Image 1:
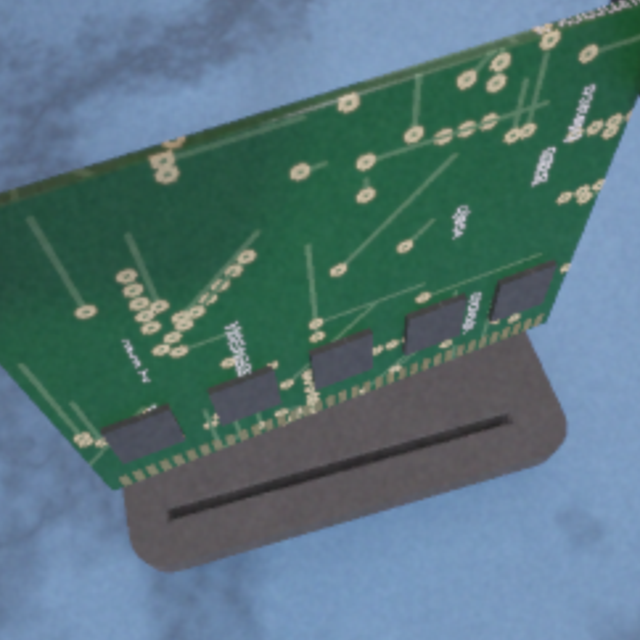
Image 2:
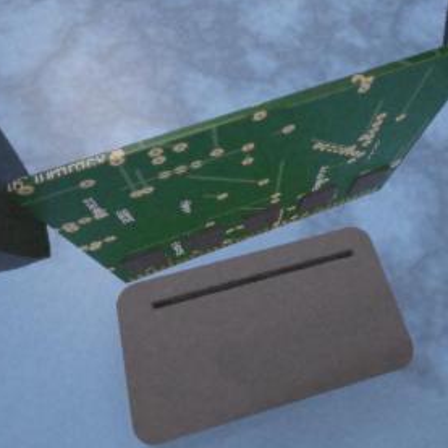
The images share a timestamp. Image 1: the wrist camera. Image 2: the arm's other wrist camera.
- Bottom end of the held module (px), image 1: (339, 398)
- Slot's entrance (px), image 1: (343, 464)
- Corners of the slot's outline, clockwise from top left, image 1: (172, 507), (502, 413), (506, 423), (174, 518)
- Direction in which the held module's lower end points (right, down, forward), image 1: [0.05, 0.57, 0.82]
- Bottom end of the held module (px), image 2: (258, 231)
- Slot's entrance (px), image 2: (255, 278)
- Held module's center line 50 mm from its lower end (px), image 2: (268, 145)
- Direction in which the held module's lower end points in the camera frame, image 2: [-0.05, 0.37, 0.93]
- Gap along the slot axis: 42.6 mm
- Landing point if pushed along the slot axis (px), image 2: (258, 274)
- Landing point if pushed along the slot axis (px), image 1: (338, 470)
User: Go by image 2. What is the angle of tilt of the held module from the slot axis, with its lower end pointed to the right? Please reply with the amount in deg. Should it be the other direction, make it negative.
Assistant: -2
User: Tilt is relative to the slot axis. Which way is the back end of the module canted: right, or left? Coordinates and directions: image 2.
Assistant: It's canted right.
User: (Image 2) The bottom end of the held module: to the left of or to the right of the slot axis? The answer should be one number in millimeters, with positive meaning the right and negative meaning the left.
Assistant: 1.1
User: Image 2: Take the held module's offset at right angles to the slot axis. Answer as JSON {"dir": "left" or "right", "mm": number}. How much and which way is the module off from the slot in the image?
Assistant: {"dir": "right", "mm": 1.1}
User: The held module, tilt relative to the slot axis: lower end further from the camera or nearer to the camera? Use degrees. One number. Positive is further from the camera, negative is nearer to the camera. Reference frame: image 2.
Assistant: 4
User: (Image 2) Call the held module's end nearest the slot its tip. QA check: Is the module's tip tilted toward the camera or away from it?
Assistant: The tip is tilted 4° away from the camera.
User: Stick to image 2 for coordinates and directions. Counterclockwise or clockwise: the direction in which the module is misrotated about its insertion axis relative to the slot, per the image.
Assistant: counterclockwise
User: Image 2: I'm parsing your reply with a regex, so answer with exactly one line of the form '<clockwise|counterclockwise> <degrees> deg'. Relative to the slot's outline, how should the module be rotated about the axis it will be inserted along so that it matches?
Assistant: clockwise 6 deg
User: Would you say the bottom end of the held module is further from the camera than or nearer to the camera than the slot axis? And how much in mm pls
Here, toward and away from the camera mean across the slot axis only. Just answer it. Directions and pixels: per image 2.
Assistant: Further, 1.2 mm
